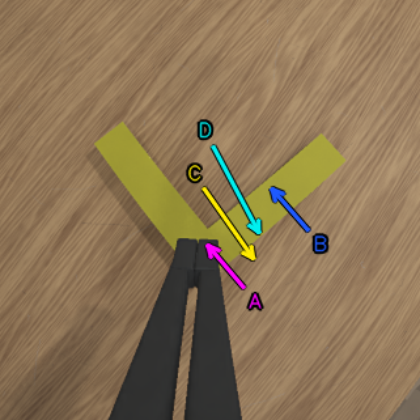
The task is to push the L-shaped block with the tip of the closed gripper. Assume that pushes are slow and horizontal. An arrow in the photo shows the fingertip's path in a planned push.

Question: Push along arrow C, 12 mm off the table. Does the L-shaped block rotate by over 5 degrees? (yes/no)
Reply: no
